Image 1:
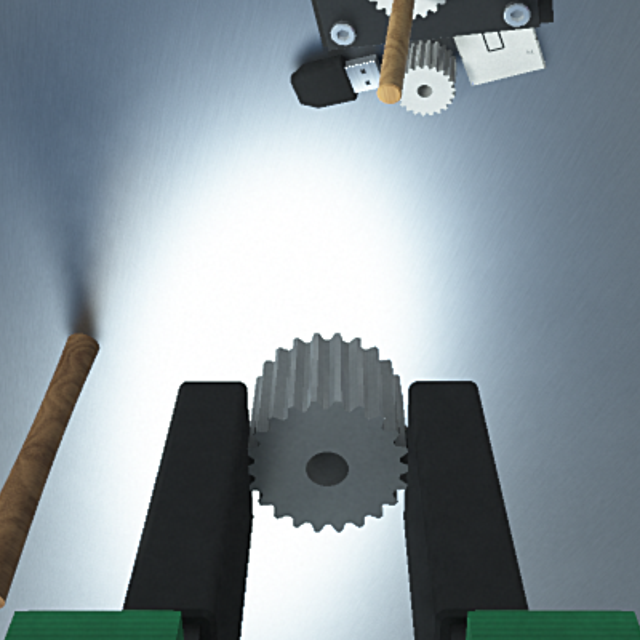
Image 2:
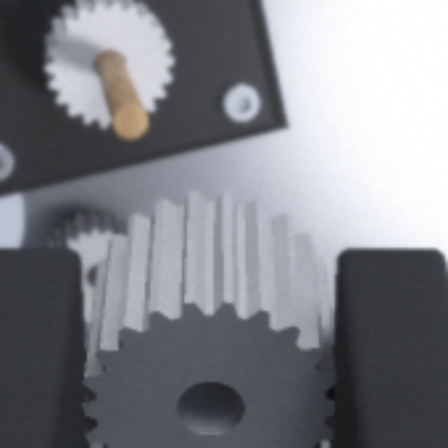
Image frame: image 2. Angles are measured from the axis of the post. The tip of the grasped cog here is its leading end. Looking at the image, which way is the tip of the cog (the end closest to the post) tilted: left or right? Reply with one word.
right

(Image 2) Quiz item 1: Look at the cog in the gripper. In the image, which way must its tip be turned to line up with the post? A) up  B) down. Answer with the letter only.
B

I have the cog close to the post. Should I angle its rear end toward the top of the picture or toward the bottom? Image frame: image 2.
Top

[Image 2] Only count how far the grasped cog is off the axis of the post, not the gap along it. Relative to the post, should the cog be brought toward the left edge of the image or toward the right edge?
It should be brought toward the left edge.

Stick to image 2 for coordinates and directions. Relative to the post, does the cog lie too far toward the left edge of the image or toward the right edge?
It lies too far toward the right edge.
